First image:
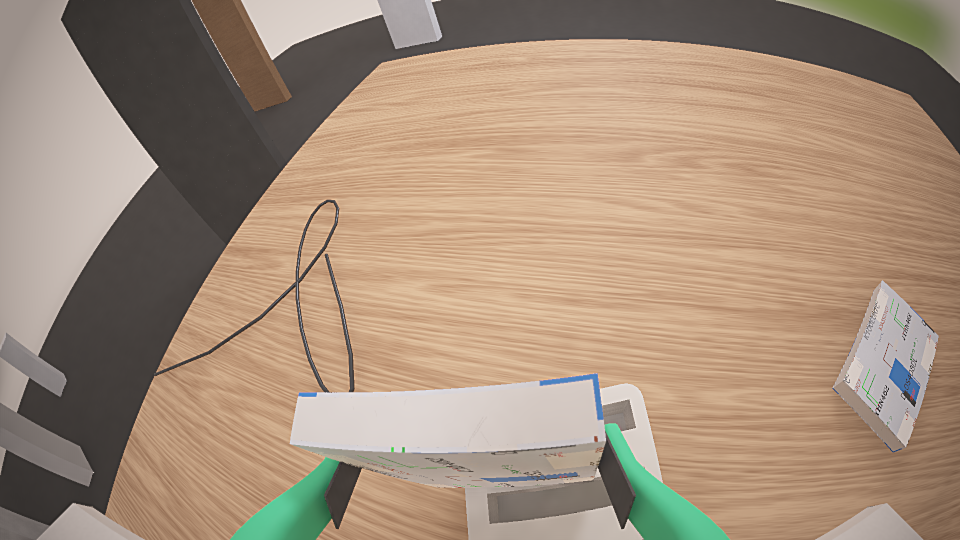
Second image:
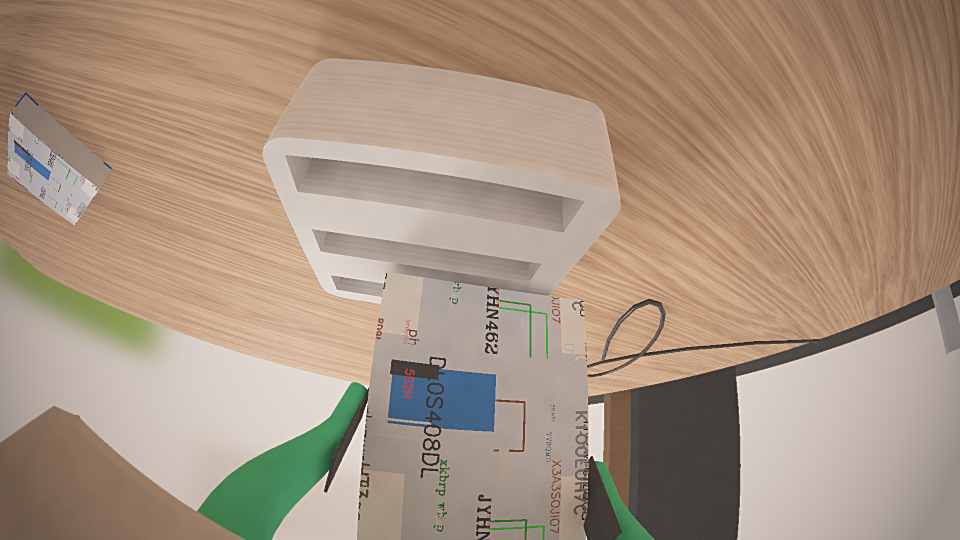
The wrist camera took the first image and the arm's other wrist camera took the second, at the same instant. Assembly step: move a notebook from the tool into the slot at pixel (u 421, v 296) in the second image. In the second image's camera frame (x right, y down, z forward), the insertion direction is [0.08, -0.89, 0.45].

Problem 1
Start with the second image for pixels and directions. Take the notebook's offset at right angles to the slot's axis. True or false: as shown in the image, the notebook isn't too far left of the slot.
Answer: True
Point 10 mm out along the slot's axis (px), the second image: x=417, y=324
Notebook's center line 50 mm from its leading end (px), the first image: x=478, y=453
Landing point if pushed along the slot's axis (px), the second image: x=486, y=287

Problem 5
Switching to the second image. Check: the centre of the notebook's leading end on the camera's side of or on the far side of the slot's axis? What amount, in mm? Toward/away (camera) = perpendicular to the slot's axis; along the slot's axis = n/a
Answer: Camera's side, 14 mm

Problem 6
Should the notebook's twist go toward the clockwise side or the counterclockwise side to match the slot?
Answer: counterclockwise

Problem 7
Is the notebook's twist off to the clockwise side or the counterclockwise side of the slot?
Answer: clockwise
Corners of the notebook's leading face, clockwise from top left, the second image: x=386, y=271, x=583, y=300, x=567, y=313, x=384, y=287

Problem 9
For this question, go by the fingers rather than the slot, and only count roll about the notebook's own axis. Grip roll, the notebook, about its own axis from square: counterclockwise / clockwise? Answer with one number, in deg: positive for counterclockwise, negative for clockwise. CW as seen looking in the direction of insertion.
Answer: -0.2

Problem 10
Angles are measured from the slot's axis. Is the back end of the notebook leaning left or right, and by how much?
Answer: Right, 2.0°

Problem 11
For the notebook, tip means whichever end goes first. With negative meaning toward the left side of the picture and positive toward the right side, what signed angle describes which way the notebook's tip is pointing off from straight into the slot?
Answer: -2.0°
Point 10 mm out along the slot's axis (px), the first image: x=557, y=423
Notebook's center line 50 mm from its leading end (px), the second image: x=478, y=464
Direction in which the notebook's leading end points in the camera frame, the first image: [0.26, 0.58, 0.77]
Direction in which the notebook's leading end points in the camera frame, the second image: [0.05, -0.89, 0.45]
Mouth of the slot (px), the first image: x=557, y=429
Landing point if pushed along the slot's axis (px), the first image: x=513, y=472
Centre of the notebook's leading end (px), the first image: x=512, y=472

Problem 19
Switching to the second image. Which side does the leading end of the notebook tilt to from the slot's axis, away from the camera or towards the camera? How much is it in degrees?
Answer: Towards, 0.2 degrees
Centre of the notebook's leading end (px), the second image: x=485, y=294
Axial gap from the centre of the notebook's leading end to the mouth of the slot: 3 mm
